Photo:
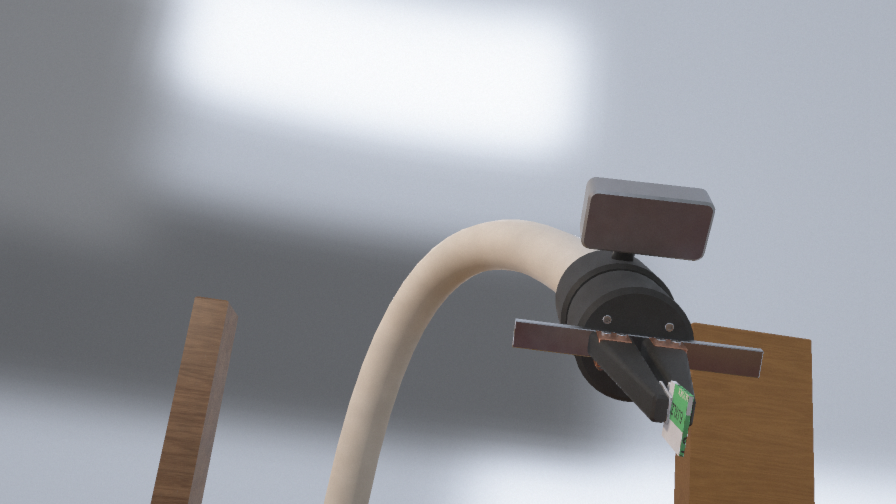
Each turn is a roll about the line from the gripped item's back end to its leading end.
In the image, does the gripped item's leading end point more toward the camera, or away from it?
toward
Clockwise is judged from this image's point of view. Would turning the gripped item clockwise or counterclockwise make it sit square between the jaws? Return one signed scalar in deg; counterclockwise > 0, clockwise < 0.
+3
